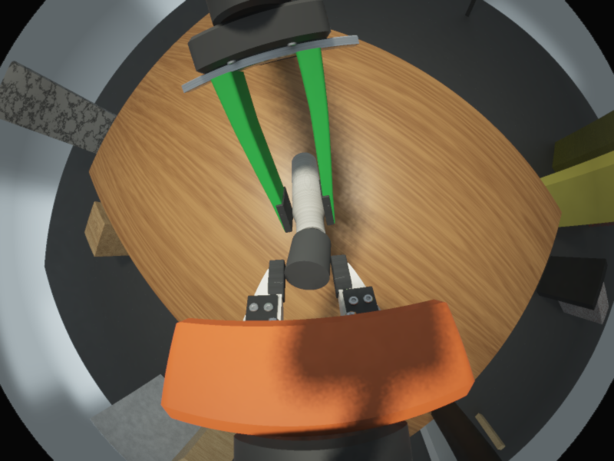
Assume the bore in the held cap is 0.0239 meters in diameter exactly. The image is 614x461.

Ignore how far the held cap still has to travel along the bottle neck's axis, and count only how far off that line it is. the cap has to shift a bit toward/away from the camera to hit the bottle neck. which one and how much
away, 4.6 mm
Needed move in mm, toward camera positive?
-4.6 mm
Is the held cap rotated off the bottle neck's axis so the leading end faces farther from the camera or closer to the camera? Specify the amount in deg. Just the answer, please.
13° farther
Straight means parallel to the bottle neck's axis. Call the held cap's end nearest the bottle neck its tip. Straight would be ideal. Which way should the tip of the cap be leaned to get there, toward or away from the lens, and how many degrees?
Toward the lens, 13°
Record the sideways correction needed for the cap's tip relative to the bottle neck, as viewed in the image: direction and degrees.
Left, 9°
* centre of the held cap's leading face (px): (311, 243)
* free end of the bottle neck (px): (311, 235)
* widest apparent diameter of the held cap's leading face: 39 px
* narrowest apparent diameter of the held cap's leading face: 29 px
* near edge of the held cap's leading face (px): (310, 228)
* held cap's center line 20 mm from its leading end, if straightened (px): (313, 268)
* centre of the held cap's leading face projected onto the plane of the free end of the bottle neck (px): (310, 232)
